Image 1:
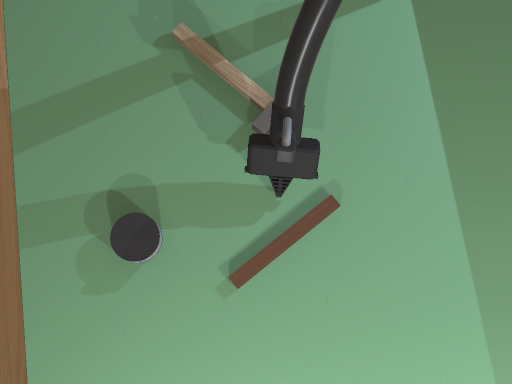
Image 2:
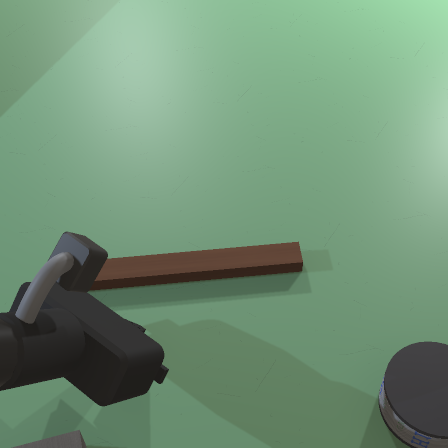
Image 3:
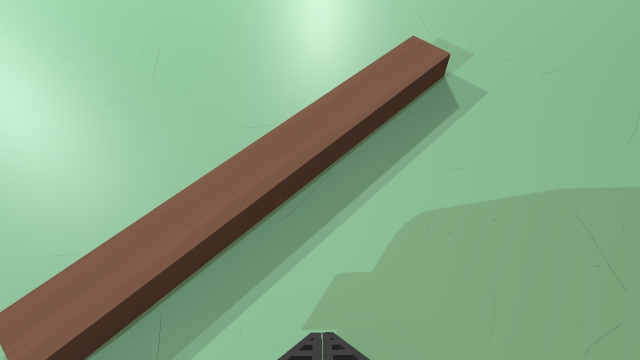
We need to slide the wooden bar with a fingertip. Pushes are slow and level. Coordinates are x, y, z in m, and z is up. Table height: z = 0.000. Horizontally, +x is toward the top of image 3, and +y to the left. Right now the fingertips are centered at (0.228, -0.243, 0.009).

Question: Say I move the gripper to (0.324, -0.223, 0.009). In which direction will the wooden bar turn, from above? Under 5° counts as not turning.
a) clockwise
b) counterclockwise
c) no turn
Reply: c

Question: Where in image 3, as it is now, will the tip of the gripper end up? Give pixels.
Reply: (280, 135)
